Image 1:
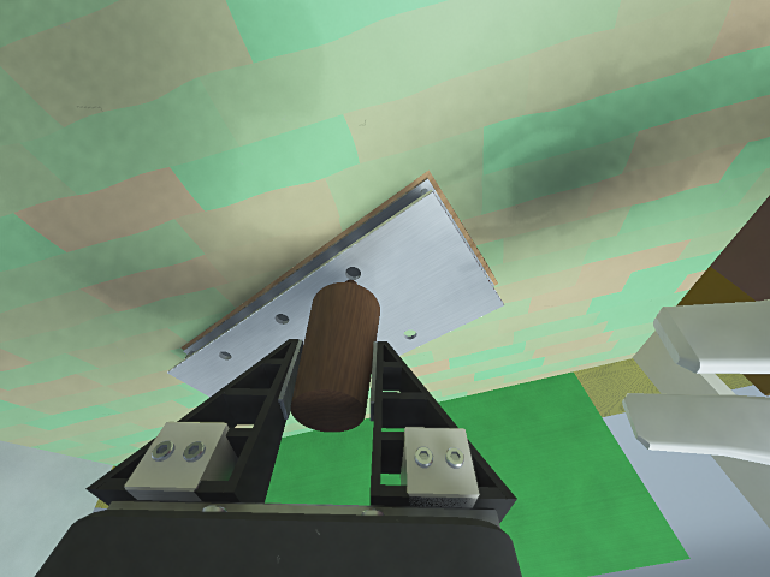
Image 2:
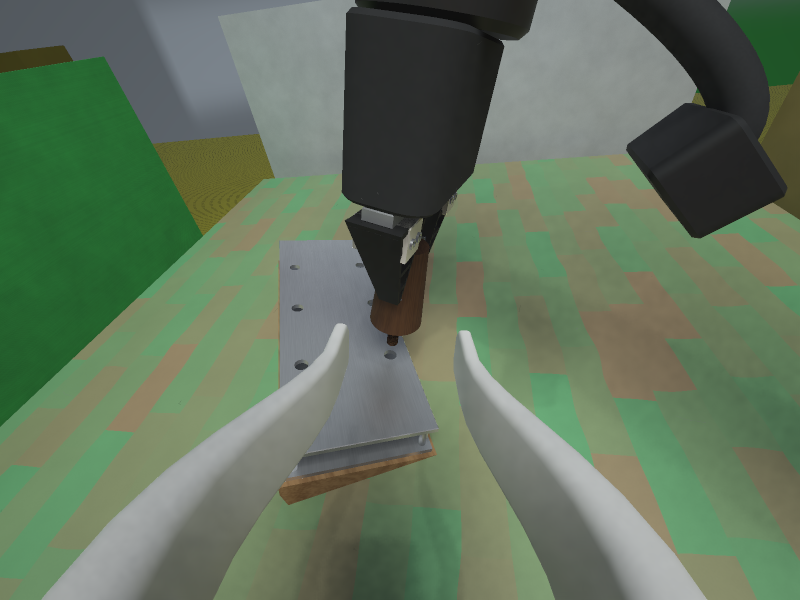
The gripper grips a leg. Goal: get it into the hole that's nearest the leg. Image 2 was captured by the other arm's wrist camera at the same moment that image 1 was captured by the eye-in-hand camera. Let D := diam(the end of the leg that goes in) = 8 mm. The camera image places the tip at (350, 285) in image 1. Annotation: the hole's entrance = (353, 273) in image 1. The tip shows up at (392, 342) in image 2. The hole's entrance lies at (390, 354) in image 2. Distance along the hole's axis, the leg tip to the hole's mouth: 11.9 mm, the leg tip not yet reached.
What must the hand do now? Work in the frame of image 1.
It's lined up and straight, so push it straight in.
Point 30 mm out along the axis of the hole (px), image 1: (347, 305)
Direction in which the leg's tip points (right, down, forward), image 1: [0.00, -0.58, 0.82]
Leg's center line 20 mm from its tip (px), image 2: (395, 320)
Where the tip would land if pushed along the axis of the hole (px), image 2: (390, 354)
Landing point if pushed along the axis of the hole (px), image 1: (352, 273)
